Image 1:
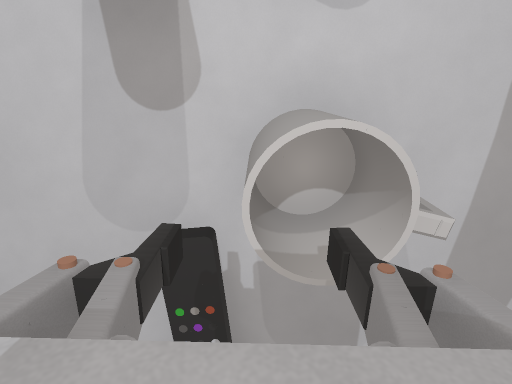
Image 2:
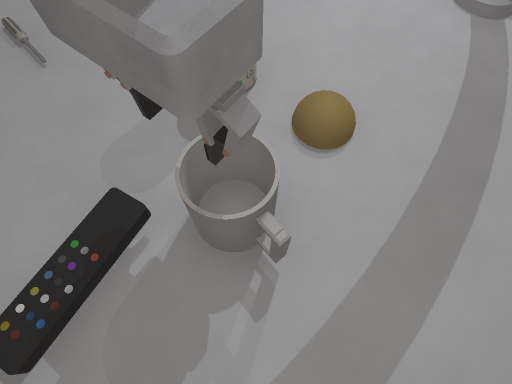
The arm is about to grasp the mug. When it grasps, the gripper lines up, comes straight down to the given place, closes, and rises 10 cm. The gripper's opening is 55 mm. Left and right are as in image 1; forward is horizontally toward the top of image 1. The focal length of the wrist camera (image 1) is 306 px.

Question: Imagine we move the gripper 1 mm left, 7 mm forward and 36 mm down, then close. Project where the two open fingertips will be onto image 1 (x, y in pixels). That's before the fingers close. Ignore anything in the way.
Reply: [196, 194] and [310, 197]

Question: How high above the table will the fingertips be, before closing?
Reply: 77 mm

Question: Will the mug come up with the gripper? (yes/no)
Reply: yes

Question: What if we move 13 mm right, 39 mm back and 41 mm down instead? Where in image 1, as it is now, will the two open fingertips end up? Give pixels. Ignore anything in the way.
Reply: [230, 270] and [331, 272]

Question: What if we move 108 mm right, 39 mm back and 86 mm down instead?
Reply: [374, 236] and [455, 238]

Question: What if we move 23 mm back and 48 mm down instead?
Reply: [206, 237] and [306, 240]

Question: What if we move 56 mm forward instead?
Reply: [170, 85] and [340, 89]

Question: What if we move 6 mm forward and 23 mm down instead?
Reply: [193, 206] and [317, 209]

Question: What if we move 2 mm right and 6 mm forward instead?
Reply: [187, 226] and [335, 230]

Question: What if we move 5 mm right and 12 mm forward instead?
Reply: [195, 211] and [345, 215]
